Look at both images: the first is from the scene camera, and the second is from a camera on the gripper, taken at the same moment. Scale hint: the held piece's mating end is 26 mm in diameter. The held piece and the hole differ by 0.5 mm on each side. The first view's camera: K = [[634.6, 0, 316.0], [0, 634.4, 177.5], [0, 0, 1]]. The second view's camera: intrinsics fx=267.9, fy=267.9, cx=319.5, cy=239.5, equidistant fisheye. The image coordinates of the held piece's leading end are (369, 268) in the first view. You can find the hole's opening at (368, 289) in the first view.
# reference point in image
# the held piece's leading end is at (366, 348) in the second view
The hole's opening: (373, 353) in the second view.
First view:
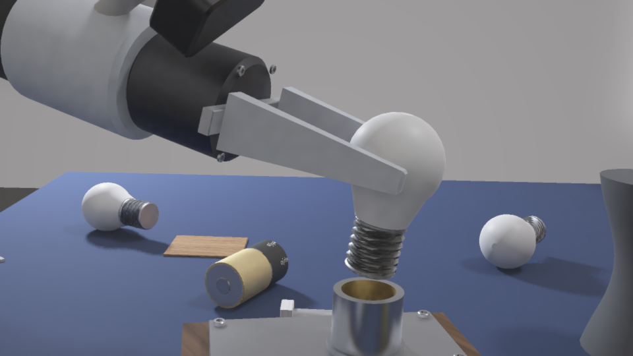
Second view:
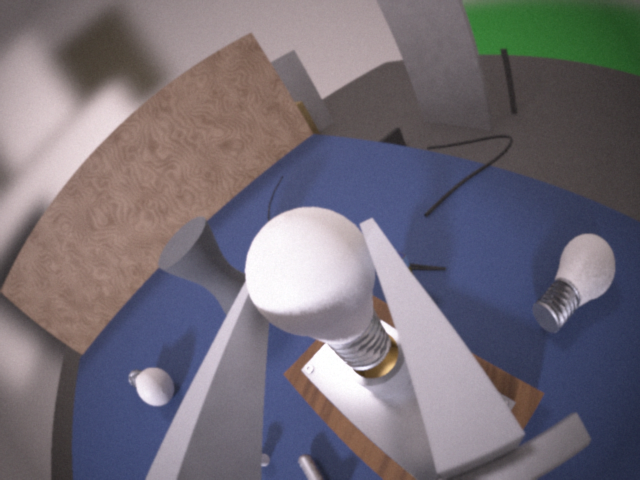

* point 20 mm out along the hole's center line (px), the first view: (370, 250)
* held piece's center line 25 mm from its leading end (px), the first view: (381, 221)
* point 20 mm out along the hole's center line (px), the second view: (360, 340)
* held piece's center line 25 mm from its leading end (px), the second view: (345, 319)
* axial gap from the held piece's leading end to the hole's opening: 10.5 mm
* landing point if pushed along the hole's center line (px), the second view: (372, 354)
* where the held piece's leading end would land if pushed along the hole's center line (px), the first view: (368, 289)
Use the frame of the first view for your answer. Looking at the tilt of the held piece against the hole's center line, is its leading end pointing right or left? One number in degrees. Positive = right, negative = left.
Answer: -9.6
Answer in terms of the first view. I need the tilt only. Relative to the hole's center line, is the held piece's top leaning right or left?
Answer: right
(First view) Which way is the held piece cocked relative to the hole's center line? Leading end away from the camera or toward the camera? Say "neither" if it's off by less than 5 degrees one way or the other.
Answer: neither
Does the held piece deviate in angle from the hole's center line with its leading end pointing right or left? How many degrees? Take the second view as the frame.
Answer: 1.7 degrees right
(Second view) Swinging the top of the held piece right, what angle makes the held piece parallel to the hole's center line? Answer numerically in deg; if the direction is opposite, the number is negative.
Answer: +1.7
